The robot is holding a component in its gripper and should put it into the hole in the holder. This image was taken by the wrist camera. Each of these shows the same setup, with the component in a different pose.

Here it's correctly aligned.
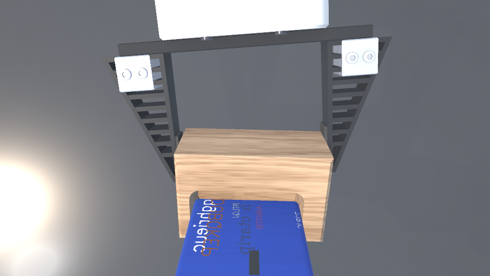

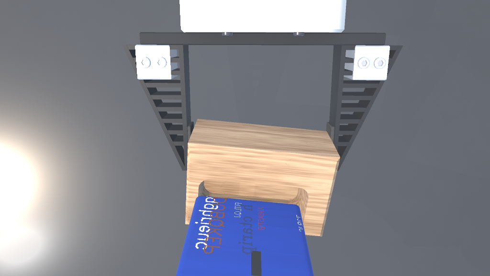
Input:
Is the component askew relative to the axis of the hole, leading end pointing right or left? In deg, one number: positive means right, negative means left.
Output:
0
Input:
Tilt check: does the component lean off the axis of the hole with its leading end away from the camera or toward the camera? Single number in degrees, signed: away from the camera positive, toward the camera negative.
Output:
0
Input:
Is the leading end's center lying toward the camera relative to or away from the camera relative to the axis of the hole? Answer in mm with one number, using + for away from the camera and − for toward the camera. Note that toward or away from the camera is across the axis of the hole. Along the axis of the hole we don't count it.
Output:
-0.2
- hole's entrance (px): [252, 205]

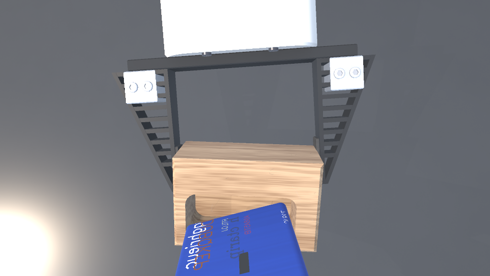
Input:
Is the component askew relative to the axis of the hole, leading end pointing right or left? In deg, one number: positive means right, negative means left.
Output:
-5
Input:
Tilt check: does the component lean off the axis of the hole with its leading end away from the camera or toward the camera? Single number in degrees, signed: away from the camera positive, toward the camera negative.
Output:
0
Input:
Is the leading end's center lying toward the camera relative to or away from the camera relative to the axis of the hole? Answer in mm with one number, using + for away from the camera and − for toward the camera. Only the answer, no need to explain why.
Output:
+3.3
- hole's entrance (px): [240, 219]

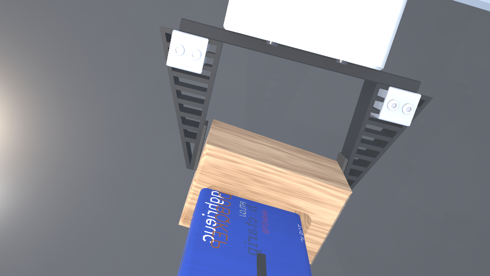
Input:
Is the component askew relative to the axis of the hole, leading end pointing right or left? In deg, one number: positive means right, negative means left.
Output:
0
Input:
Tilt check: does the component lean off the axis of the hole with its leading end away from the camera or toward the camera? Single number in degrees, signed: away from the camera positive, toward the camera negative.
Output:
0
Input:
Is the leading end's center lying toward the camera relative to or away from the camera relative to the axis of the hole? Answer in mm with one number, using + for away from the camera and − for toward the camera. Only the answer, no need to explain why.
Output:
-3.9
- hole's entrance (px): [253, 219]
